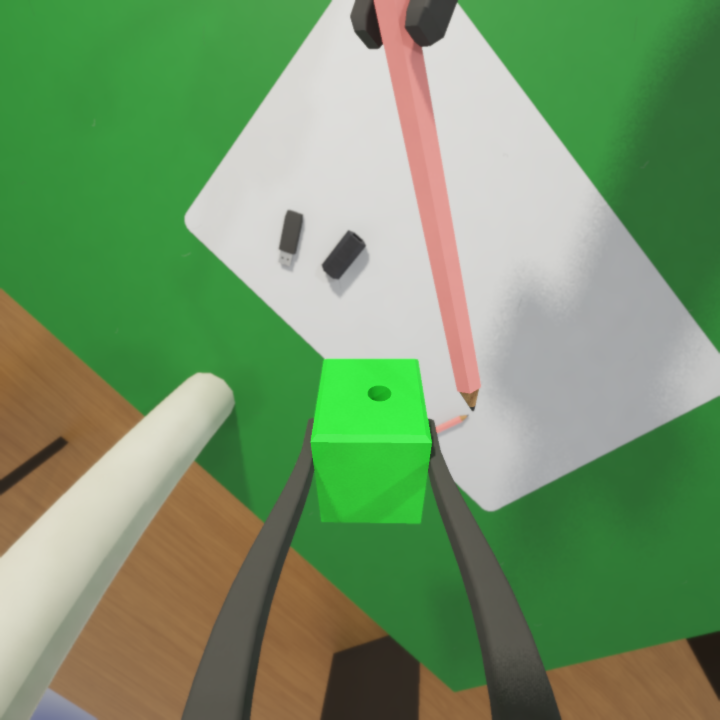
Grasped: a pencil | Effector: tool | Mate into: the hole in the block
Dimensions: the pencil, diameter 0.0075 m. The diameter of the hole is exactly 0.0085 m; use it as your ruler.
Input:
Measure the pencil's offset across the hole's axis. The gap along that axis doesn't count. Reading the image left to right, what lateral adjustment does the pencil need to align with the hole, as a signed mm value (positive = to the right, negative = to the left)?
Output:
-29.8 mm

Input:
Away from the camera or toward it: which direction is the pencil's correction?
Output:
Away from the camera.

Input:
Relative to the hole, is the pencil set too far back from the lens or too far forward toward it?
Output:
Too far forward toward the lens, 15.2 mm.

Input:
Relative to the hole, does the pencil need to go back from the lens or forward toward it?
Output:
Back from the lens, 15.2 mm.

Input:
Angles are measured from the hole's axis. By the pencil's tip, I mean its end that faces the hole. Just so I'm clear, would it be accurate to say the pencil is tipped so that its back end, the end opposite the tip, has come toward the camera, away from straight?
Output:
No

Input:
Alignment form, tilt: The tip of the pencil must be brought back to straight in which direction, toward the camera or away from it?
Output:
The tip must be brought back 3.0° away from the camera.

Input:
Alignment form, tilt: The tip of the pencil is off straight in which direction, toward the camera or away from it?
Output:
The tip is off straight by 3.0° toward the camera.

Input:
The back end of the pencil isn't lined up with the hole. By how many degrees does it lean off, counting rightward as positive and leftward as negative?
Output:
-16.8°
